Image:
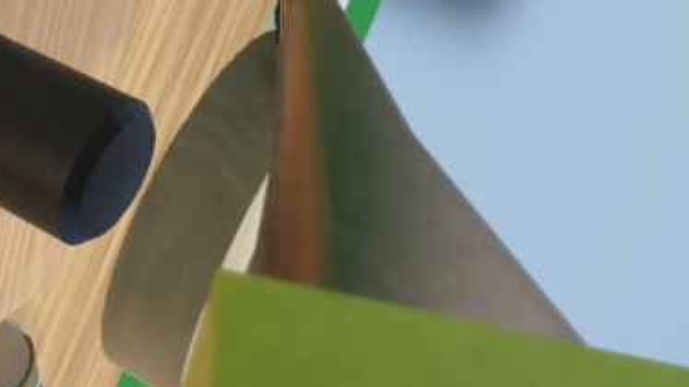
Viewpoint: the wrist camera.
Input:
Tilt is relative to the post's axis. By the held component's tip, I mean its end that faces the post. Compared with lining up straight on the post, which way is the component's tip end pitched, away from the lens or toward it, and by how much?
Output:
Toward the lens, 2°
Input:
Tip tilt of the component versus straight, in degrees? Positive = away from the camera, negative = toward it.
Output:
-2°
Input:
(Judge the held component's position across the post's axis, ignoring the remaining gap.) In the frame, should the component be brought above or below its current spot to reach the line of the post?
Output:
Below
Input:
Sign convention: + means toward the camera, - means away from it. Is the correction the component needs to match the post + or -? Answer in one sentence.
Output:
The correction is +.
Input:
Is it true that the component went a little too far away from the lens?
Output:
Yes
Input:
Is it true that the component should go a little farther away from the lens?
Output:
No
